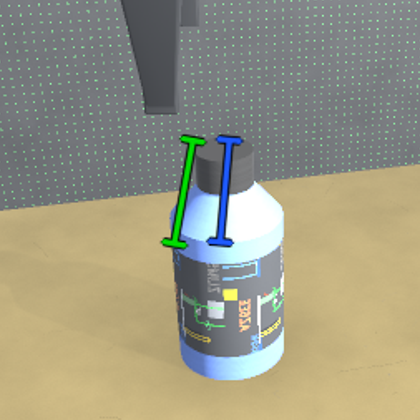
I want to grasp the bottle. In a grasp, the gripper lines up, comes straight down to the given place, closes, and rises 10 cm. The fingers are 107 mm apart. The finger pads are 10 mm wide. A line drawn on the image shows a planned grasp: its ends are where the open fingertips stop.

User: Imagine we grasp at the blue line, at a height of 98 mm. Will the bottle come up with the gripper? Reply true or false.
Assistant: true
